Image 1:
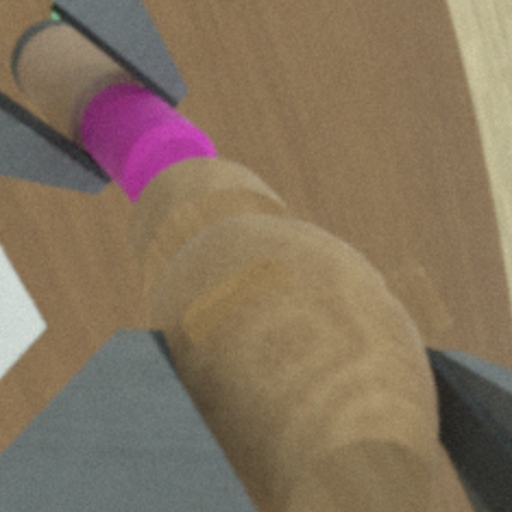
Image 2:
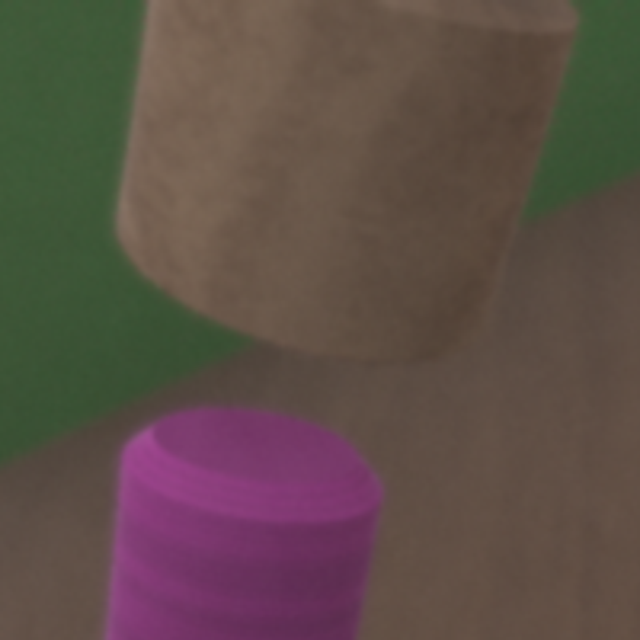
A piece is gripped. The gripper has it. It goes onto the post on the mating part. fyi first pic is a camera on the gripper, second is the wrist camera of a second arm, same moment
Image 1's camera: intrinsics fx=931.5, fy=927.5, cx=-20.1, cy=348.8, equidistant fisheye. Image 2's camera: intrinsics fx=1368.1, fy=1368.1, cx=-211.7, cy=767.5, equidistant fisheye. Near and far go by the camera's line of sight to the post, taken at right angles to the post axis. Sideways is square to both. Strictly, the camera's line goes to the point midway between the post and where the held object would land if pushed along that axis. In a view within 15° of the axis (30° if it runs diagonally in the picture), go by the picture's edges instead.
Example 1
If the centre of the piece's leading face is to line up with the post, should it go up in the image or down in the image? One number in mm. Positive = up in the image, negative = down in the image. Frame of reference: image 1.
3.4
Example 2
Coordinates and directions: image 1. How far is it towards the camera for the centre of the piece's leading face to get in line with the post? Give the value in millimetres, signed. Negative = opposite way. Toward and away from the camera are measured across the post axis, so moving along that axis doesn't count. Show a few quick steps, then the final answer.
Image 1: leading end at [204, 230], post at [175, 174]
Image 2: leading end at [303, 262], post at [256, 442]
Let g be the gap along the axis, d the offset away from image 1's camera, and s the offset downward in image 1
s ≈ 3.4 mm
In image 1 it looks 10.6 mm out along the axis: 0.5 g + 0.86 d - 0.02 s = 10.6
In image 2 it looks 13.3 mm out along the axis: 0.94 g + 0.32 d + 0.08 s = 13.3
Solving: g = 12.0 mm, d = 5.4 mm
Answer: 5.4
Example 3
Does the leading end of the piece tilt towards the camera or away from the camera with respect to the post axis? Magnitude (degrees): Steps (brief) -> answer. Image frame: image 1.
If it were straight, the piece would be seen about 34° from end-on
It's seen about 19° from end-on
Its back end leans 34 - 19 = 15° towards the camera, so its leading end points away from the camera
Answer: 15° away
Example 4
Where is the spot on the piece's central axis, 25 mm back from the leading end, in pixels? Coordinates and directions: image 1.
[232, 277]
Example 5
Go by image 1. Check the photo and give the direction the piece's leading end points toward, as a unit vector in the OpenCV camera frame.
[0.05, -0.40, 0.91]
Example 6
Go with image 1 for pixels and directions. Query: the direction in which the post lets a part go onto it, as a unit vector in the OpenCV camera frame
[-0.18, -0.51, 0.84]
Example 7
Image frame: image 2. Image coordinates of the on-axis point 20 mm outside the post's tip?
[283, 158]
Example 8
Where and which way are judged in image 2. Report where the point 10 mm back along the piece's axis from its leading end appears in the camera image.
[333, 134]
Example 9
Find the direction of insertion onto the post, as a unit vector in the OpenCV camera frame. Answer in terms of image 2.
[0.03, 0.83, 0.56]
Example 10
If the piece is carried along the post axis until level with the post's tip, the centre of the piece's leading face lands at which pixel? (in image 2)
[286, 419]
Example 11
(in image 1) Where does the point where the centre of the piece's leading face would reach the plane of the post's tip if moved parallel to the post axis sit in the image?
[179, 205]
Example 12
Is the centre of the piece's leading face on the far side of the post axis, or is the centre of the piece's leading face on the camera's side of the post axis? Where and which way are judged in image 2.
Far side
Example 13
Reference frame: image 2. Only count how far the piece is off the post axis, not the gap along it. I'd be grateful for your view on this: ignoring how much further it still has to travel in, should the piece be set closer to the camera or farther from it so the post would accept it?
closer
